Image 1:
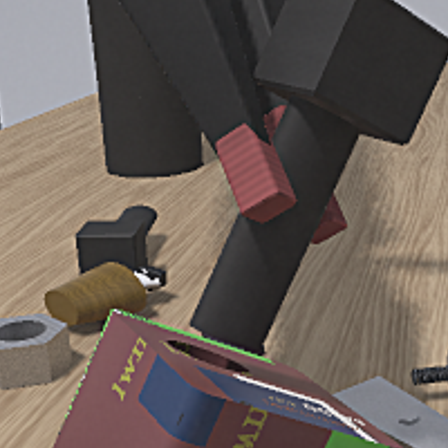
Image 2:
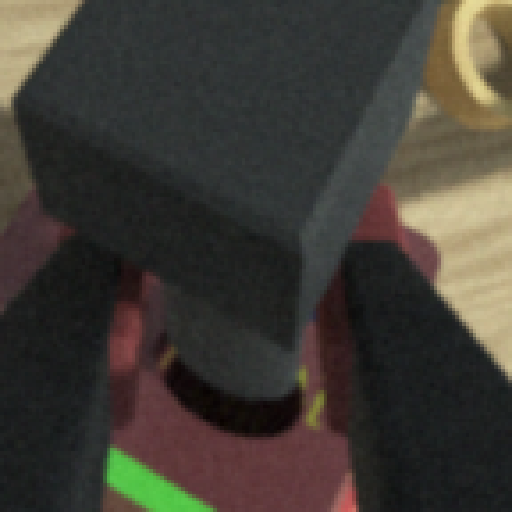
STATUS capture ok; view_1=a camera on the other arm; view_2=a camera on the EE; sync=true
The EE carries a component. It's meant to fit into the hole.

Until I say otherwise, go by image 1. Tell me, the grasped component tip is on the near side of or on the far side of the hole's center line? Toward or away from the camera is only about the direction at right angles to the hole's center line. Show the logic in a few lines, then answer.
Image 1: tip at (225, 337), hole at (209, 356)
Image 2: tip at (231, 346), hole at (228, 375)
Let g be the gap along the axis, d the offset away from image 1's camera, and s the offset to the right in image 1
s ≈ 1.7 mm
In image 1 it looks 5.8 mm out along the axis: 0.98 g + 0.18 d = 5.8
In image 2 it looks 0.4 mm across the axis (right is positive): -0.87 d - 0.49 s = 0.4
Solving: g = 6.2 mm, d = -1.4 mm
So: Near side
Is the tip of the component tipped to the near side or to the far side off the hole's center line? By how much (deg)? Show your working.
If it were straight, the component would be seen about 81° from end-on
It's seen about 81° from end-on
Its rear end leans 81 - 81 = 0°
So: 0°
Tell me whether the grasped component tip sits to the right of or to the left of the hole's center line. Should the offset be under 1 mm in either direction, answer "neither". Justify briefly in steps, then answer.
Tip at (225, 337), hole at (209, 356)
Gap along the axis ≈ 6.2 mm
Pushed straight in, it lands at (214, 360)
Its miss has a component of 6.8 px right
Scale that way ≈ 4.08 px/mm
Offset = 6.8 / 4.08 = 1.7 mm
So: Right
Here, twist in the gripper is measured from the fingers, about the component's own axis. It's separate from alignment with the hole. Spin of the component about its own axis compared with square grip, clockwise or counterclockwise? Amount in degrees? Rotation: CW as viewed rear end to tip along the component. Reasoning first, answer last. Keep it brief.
Across its tip, its midline runs from (190, 326) to (257, 348)
Square in the fingers, that would run from (203, 334) to (245, 341)
So it's rolled about 28° clockwise
So: Clockwise, 28°
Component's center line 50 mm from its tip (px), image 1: (311, 147)
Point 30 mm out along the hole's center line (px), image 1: (259, 245)
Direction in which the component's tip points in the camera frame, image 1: [-0.41, 0.90, 0.12]
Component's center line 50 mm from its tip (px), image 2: (232, 200)
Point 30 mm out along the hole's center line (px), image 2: (228, 303)
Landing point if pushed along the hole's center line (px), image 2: (231, 360)
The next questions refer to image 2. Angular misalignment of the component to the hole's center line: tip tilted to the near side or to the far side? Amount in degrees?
0°
